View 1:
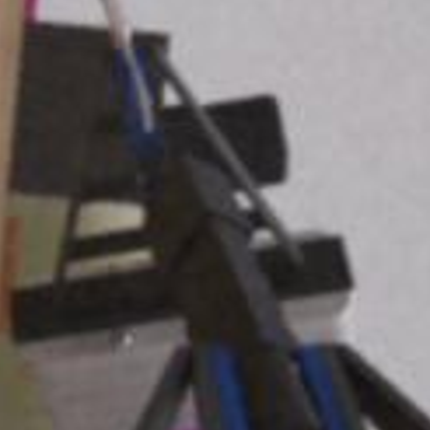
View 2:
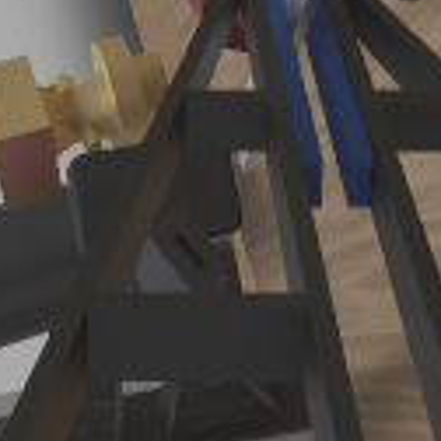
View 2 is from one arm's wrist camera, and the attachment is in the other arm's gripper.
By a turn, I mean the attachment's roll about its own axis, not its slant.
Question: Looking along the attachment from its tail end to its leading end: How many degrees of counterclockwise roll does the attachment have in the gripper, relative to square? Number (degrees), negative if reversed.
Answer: -29
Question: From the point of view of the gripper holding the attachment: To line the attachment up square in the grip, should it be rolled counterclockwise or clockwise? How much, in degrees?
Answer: counterclockwise, 29 degrees
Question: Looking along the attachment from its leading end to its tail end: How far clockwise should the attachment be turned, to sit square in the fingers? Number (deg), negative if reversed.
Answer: 29
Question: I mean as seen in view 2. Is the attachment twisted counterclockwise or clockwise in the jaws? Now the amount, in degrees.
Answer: counterclockwise, 29 degrees
